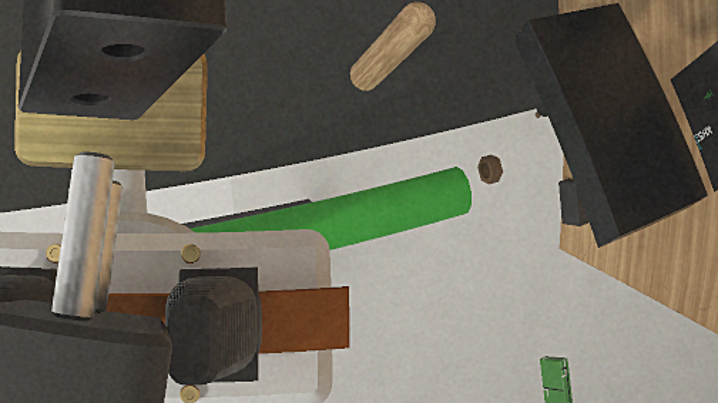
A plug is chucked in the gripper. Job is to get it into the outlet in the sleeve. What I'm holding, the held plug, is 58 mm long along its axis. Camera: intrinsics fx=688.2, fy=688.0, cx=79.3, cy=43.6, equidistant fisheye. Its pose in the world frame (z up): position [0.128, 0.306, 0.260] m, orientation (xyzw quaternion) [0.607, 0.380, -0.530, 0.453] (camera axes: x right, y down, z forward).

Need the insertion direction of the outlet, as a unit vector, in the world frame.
[-0.98, -0.07, -0.17]

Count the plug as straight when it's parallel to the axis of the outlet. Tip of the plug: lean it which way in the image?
Left

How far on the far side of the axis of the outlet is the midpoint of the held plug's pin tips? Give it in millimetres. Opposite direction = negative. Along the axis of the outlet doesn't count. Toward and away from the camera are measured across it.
-2.5

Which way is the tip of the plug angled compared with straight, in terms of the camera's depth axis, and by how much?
Toward the camera, 2.4°

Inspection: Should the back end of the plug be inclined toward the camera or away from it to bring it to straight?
The back end should be inclined 2.4° toward the camera.

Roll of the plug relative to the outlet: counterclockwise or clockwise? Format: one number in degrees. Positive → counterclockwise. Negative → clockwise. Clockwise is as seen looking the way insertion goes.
16.4

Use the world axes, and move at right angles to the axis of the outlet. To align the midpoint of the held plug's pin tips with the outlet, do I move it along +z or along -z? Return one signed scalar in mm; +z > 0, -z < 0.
-0.3

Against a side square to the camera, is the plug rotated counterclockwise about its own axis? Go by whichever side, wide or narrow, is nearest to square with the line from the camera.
yes

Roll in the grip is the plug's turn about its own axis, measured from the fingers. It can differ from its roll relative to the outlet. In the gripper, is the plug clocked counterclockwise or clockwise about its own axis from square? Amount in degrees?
clockwise, 0.6 degrees
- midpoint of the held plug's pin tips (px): [101, 169]
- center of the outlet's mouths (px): [105, 78]
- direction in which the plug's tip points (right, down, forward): [0.14, -0.94, 0.32]
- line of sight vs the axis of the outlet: 71.2 degrees
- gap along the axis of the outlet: 12.4 mm
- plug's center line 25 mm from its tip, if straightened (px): [98, 379]
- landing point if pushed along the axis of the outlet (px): [103, 72]
